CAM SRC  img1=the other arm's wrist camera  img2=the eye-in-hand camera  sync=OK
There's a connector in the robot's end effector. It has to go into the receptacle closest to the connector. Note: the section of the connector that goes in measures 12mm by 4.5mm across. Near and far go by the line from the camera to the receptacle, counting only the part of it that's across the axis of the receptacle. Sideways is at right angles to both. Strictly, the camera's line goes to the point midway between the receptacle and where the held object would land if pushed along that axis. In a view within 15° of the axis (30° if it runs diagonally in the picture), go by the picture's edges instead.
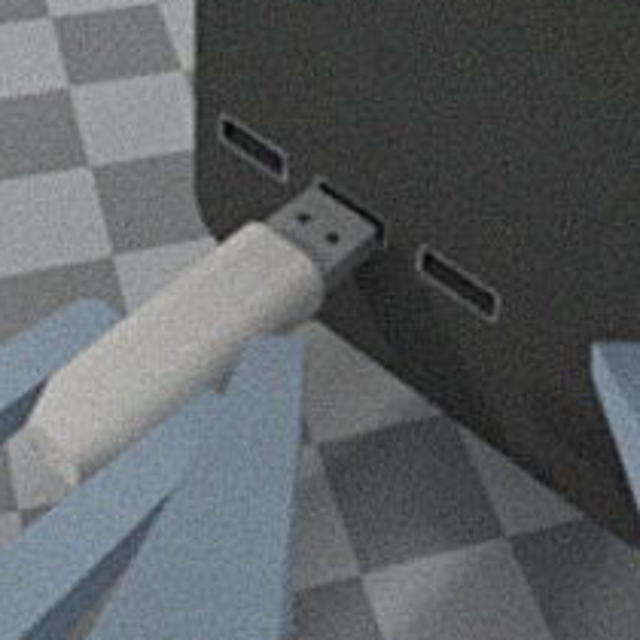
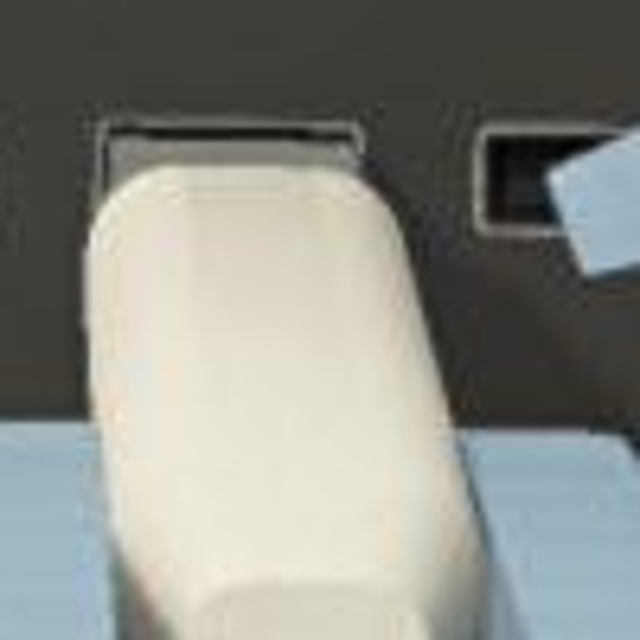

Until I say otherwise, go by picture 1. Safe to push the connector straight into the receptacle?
Yes. It's lined up and straight, so slide it straight in.
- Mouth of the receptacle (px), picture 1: [350, 212]
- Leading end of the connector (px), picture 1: [344, 217]
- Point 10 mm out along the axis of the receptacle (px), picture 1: [303, 250]
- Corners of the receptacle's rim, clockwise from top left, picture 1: [318, 178], [386, 222], [383, 246], [316, 201]
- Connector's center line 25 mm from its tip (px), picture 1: [217, 320]
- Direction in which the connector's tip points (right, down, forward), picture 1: [0.66, -0.44, 0.60]
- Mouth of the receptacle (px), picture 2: [228, 174]
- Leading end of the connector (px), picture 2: [230, 183]
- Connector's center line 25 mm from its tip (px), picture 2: [260, 378]
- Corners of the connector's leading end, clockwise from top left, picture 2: [107, 136], [355, 141], [352, 230], [106, 225]
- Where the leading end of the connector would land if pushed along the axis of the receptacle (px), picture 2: [228, 174]
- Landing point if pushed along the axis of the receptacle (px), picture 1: [350, 212]
